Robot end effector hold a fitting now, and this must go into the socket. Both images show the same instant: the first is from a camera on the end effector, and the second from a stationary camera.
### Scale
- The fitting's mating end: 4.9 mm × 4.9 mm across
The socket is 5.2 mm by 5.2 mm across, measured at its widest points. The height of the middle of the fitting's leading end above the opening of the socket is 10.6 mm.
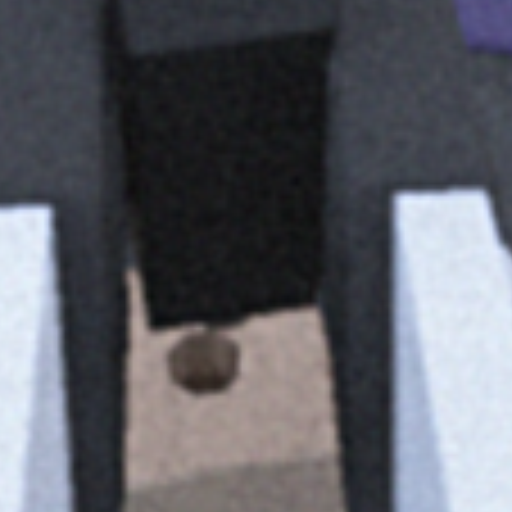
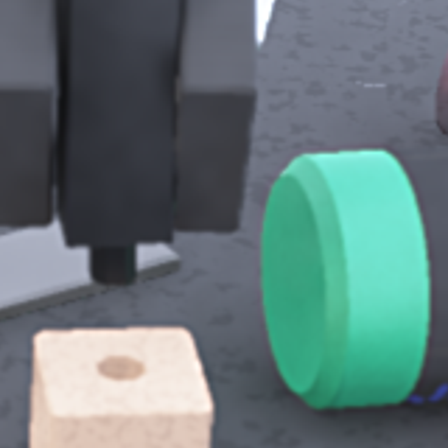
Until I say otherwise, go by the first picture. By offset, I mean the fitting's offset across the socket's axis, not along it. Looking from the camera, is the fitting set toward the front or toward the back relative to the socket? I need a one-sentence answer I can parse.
It is set toward the front.
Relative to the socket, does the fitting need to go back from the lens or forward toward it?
Back from the lens, 1.5 mm.
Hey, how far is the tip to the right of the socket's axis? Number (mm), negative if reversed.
1.4
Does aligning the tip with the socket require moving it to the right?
No
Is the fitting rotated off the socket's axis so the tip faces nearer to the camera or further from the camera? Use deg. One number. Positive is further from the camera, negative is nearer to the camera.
1
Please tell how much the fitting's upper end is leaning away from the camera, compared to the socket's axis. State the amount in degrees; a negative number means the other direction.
-1
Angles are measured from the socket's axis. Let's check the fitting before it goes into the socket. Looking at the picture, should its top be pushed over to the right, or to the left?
Left
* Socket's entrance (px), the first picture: (204, 362)
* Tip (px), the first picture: (220, 300)
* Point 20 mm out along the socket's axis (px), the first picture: (191, 205)
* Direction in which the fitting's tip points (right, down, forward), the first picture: [0.00, 0.54, 0.84]
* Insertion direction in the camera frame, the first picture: [0.04, 0.56, 0.83]
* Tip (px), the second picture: (112, 275)
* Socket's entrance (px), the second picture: (121, 368)
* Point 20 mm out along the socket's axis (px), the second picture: (131, 203)
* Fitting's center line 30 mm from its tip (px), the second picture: (117, 10)
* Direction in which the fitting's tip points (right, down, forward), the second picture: [0.08, 0.87, 0.48]
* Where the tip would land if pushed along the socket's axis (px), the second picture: (107, 360)
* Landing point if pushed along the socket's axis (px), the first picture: (226, 379)
